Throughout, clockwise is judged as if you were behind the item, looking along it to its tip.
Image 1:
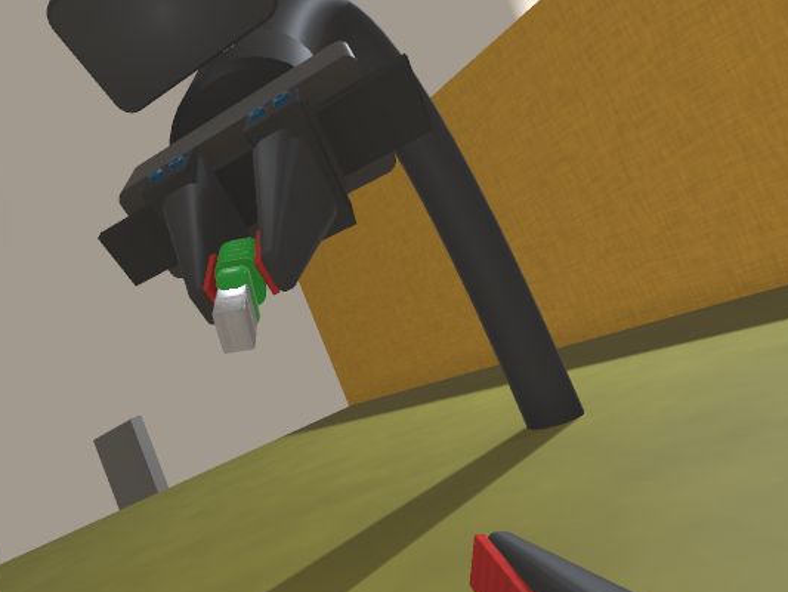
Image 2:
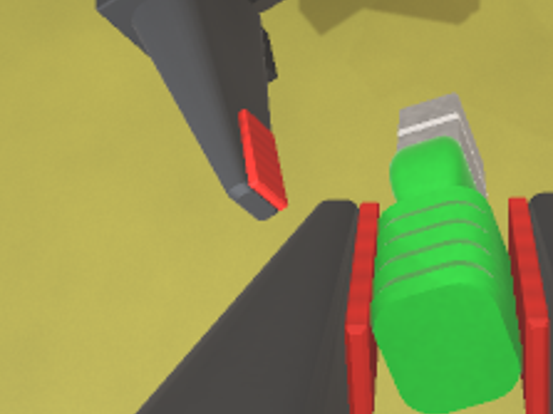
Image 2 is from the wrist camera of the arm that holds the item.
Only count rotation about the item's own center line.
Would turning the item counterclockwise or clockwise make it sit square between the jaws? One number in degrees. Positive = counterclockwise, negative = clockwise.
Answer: -17
